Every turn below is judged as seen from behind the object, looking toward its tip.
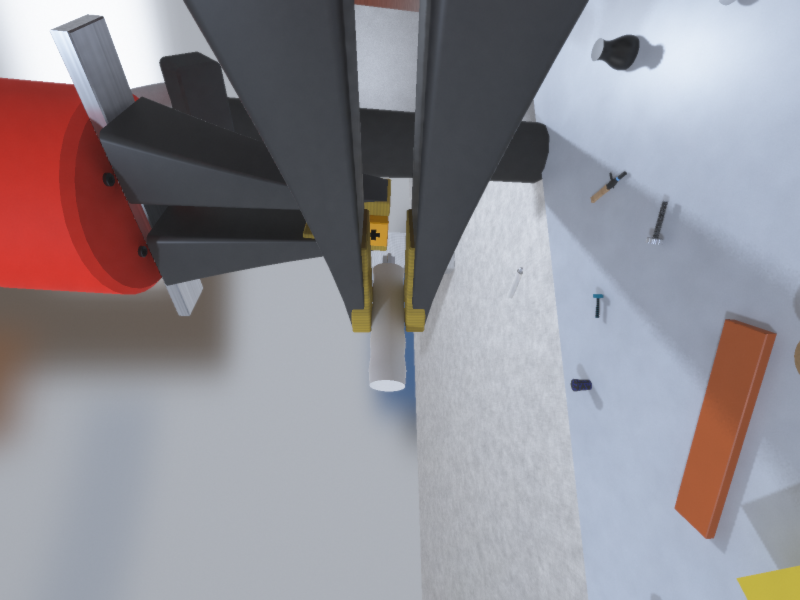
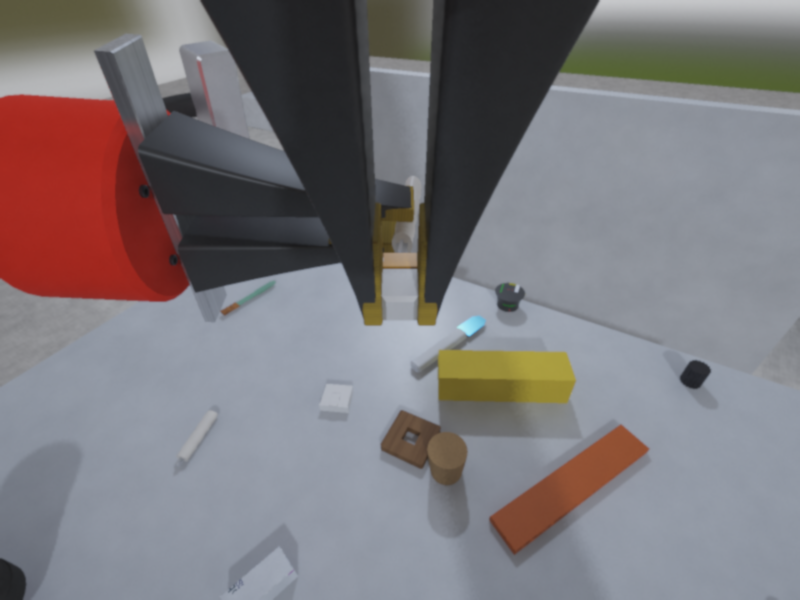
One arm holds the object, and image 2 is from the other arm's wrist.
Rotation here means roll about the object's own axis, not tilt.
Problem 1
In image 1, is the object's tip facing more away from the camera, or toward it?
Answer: Away

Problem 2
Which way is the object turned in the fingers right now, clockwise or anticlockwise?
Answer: Clockwise
